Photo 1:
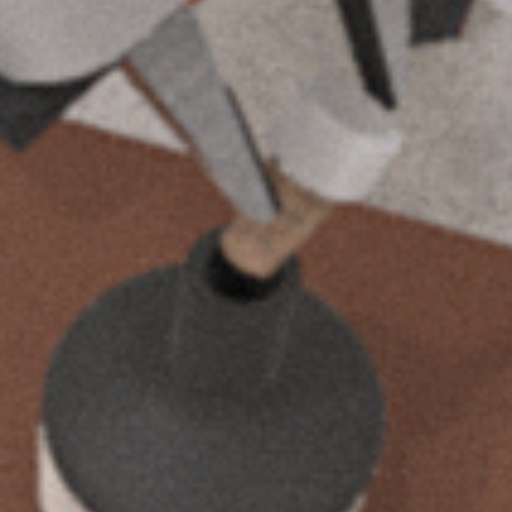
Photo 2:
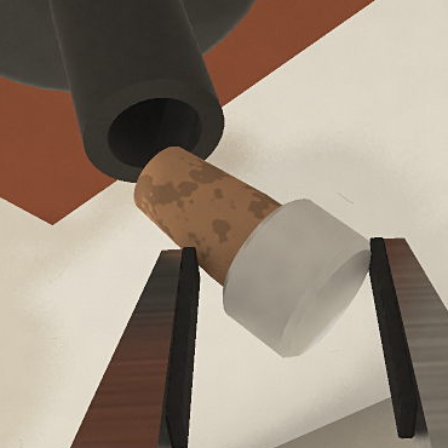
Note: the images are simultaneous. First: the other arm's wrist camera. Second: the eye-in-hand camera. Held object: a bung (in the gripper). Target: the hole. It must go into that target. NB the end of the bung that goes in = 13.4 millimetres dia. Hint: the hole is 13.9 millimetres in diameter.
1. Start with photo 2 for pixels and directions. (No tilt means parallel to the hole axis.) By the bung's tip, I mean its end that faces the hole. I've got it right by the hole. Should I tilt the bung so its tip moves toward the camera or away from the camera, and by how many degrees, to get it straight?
Tip away from the camera, 5°

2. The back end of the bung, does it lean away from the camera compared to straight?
Yes

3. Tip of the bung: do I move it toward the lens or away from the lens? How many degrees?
Away from the lens, 5°

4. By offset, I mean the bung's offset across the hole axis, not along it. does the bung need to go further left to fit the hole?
no

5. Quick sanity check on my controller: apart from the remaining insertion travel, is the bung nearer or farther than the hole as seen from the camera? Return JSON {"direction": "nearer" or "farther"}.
{"direction": "farther"}

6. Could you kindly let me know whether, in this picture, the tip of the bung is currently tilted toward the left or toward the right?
The tip is tilted toward the left.

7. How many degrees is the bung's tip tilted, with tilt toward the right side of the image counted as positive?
-32°

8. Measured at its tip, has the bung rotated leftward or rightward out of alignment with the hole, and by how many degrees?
Leftward, 32°
